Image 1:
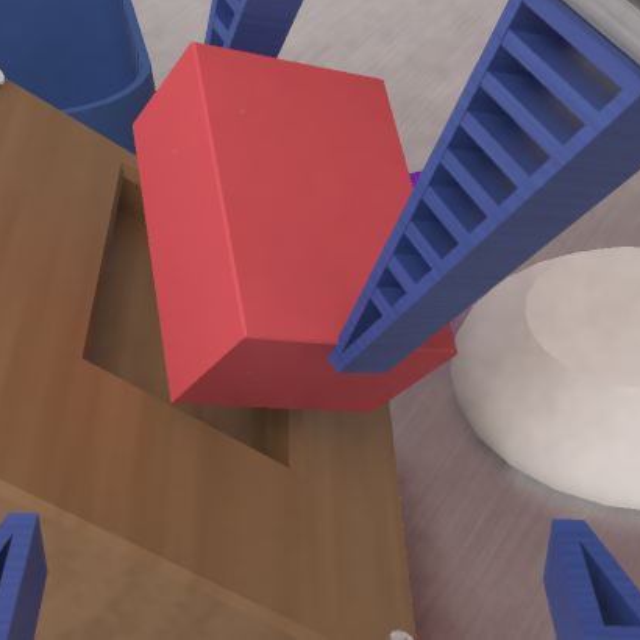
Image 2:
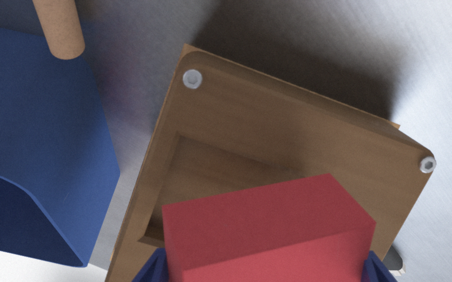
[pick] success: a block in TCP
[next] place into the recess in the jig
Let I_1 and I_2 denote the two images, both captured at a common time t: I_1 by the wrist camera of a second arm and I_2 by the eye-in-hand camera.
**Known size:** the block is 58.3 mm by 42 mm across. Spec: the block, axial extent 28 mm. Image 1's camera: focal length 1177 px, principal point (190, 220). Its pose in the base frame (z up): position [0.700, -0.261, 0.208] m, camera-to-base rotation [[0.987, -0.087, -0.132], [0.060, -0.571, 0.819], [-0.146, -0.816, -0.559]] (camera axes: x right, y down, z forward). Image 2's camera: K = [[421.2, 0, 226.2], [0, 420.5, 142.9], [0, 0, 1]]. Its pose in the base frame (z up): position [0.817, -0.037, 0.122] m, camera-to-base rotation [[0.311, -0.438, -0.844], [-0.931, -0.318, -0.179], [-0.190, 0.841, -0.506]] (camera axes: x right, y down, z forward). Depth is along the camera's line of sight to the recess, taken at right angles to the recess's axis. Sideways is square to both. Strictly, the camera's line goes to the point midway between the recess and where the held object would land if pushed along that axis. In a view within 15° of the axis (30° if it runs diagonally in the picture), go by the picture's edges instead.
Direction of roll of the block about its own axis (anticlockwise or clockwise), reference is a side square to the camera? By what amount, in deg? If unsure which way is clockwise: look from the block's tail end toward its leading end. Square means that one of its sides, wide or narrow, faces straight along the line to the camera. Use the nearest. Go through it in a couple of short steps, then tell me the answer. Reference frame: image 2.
Across its leading end, its midline runs from (166, 253) to (320, 219)
Square to the camera, that would run from (175, 275) to (318, 196)
So it's rolled about 23° clockwise
Answer: Clockwise, 23°

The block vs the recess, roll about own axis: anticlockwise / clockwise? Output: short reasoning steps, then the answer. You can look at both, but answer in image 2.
Across its leading end, its midline runs from (166, 253) to (320, 219)
Matched to the recess, that would run from (171, 227) to (311, 242)
So it's rolled about 23° anticlockwise
Answer: Anticlockwise

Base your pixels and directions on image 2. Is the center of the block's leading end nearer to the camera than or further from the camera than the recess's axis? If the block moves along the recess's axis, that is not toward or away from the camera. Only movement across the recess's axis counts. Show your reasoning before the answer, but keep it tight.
Image 2: leading end at (247, 235), recess at (236, 212)
Image 1: leading end at (248, 266), recess at (205, 305)
Let g be the gap along the axis, d the offset away from image 2's camera, and s the offset to the right in image 2
s ≈ 2.4 mm
In image 2 it looks 8.4 mm out along the axis: 0.49 g + 0.87 d - 0.01 s = 8.4
In image 1 it looks 11.1 mm out along the axis: 0.84 g - 0.44 d - 0.31 s = 11.1
Solving: g = 14.8 mm, d = 1.3 mm
Answer: Further

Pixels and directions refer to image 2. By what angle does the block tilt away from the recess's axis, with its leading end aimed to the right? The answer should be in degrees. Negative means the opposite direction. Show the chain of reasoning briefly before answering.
Leading end at (247, 235)
20 mm back along its center line: (270, 278)
If it were straight, that would be at (255, 270)
The difference has a component of 13.6 px to the right
At about 3.23 px/mm, that's 13.6 / 3.23 = 4.2 mm
Its tail end leans asin(4.2 / 20) = 12° that way, so its leading end points to the left
Answer: -12

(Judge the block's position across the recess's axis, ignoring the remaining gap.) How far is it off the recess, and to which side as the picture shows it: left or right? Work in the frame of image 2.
2.4 mm to the right

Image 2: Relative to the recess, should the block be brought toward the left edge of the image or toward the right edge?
It should be brought toward the left edge.

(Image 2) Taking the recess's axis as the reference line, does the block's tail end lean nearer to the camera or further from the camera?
Further

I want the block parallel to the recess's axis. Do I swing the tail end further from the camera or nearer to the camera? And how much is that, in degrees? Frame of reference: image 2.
Nearer, 14°
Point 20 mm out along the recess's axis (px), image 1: (264, 240)
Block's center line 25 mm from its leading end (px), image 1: (315, 199)
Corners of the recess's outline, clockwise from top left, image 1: (128, 170), (292, 266), (295, 463), (93, 355)
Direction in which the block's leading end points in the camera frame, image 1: [-0.43, 0.50, 0.75]
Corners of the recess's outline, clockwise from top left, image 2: (180, 136), (330, 187), (284, 279), (143, 238)
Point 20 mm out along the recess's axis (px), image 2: (241, 241)
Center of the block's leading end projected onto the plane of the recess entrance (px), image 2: (243, 215)
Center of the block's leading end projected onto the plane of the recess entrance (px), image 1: (205, 314)
